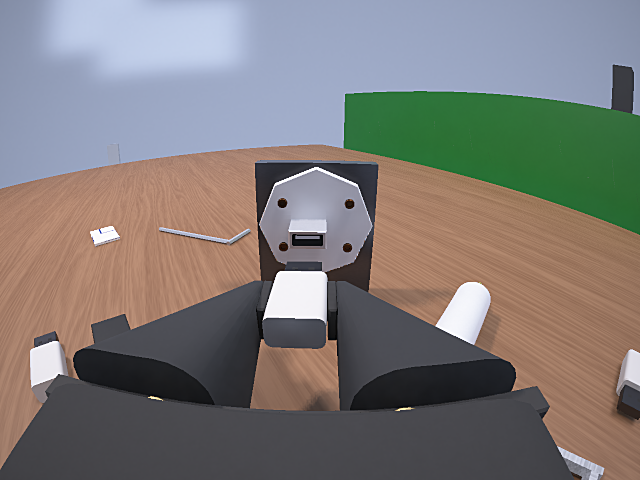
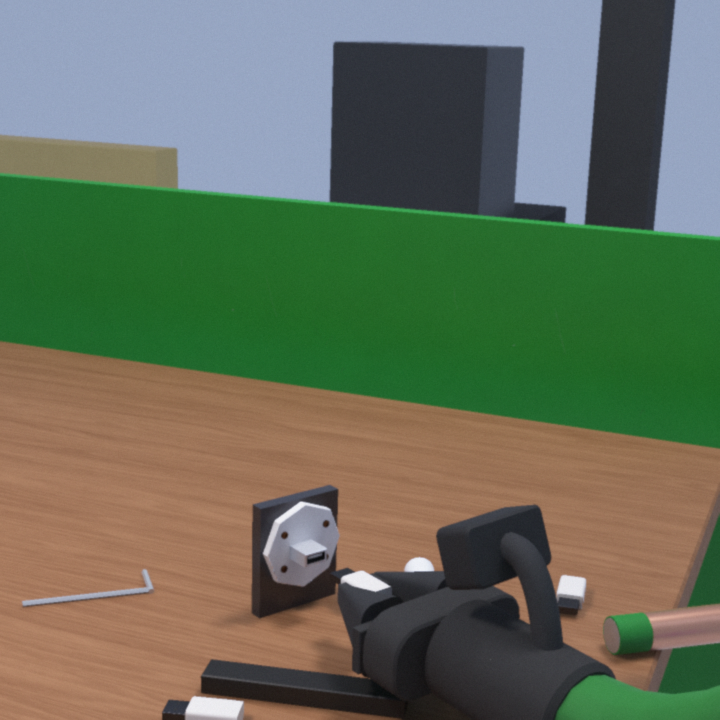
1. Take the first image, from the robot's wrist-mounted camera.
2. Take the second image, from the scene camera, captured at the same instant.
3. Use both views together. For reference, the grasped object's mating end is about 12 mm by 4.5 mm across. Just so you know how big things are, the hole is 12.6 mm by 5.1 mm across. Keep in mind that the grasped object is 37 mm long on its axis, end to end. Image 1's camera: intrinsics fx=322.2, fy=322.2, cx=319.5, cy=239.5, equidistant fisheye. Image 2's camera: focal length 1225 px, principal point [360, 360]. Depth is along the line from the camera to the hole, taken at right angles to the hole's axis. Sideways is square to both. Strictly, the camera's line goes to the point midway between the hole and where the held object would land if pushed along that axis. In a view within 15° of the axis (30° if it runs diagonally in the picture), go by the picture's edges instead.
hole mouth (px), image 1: [307, 240]
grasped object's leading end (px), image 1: [304, 267]
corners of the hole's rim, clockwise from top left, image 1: [291, 234], [323, 234], [323, 246], [292, 245]
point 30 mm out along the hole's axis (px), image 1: [304, 276]
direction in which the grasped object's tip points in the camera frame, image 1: [0.03, -0.36, 0.93]
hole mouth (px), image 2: [316, 557]
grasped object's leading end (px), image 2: [338, 573]
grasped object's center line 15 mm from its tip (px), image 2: [355, 583]
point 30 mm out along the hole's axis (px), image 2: [349, 577]
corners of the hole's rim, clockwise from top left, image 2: [307, 556], [325, 551], [324, 559], [306, 564]
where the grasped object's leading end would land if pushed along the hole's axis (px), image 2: [315, 560]
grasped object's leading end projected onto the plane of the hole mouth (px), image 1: [306, 243]
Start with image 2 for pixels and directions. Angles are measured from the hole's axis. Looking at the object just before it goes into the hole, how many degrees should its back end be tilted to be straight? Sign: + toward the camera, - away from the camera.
-2°
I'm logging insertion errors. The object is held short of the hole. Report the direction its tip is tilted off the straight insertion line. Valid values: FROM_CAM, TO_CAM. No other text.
FROM_CAM
